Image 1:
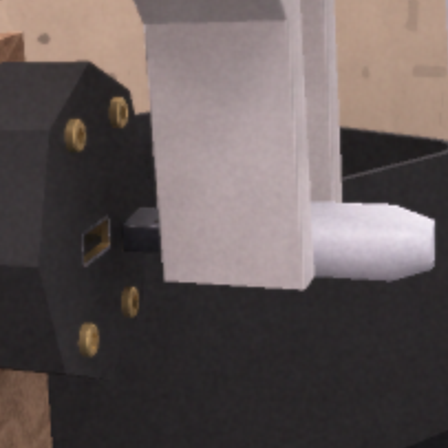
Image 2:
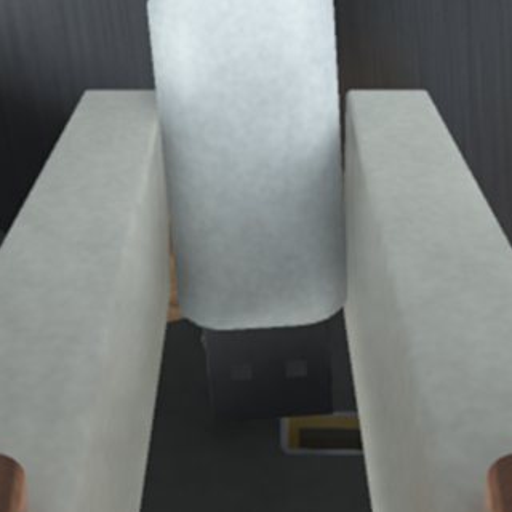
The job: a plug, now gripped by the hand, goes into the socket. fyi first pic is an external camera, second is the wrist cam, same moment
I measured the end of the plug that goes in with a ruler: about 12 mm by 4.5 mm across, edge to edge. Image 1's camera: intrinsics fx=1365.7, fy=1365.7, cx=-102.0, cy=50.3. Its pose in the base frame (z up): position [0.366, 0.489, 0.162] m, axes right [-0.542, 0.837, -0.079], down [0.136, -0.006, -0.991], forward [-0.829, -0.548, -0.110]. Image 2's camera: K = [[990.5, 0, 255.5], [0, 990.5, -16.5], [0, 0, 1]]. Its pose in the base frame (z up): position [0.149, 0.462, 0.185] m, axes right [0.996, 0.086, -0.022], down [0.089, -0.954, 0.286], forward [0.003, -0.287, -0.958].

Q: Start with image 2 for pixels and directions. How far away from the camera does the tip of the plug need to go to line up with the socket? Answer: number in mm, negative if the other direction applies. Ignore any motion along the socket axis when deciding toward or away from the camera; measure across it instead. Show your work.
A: Image 2: tip at (272, 404), socket at (347, 433)
Image 1: tip at (130, 228), socket at (95, 240)
Let g be the gap along the axis, d the offset away from image 2's camera, and s the offset to the right in image 2
s ≈ -7.6 mm
In image 2 it looks 2.0 mm out along the axis: 0.76 g + 0.65 d + 0.03 s = 2.0
In image 1 it looks -2.4 mm across the axis (down is positive): 0.97 d + 0.23 s = -2.4
Solving: g = 3.5 mm, d = -0.7 mm
Answer: 0.7
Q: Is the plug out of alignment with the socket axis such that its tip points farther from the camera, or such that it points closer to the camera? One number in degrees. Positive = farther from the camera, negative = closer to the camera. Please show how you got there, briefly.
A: If it were straight, the plug would be seen about 50° from end-on
It's seen about 52° from end-on
Its rear end leans 52 - 50 = 2° farther from the camera, so its tip points closer to the camera
Answer: -2
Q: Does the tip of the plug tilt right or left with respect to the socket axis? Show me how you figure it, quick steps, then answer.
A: Tip at (272, 404)
30 mm back along its center line: (250, 125)
If it were straight, that would be at (273, 128)
The difference has a component of 24.3 px left
At about 10.95 px/mm, that's 24.3 / 10.95 = 2.2 mm
Its rear end leans asin(2.2 / 30) = 4° that way, so its tip points right
Answer: Right
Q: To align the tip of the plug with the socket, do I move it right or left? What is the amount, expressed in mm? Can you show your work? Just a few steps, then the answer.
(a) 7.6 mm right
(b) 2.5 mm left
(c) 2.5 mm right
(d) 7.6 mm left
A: Tip at (272, 404), socket at (347, 433)
Gap along the axis ≈ 3.5 mm
Pushed straight in, it lands at (272, 434)
Its miss has a component of 75.6 px left
Scale that way ≈ 9.97 px/mm
Offset = 75.6 / 9.97 = 7.6 mm
Answer: a
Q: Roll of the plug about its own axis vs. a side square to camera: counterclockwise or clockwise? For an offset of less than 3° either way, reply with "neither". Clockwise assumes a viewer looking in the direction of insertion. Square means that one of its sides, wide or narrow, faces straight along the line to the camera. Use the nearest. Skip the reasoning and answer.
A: neither
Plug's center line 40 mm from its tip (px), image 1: (377, 241)
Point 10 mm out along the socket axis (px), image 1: (153, 243)
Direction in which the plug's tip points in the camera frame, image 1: [-0.91, 0.00, 0.41]
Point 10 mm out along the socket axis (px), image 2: (350, 348)
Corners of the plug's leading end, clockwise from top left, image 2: (213, 393), (330, 386), (334, 416), (211, 424)
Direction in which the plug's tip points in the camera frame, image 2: [0.07, 0.96, 0.26]
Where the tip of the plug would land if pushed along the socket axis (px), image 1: (110, 227)
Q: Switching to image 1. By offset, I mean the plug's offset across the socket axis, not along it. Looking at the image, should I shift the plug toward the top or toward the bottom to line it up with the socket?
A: Shift it toward the bottom of the image.
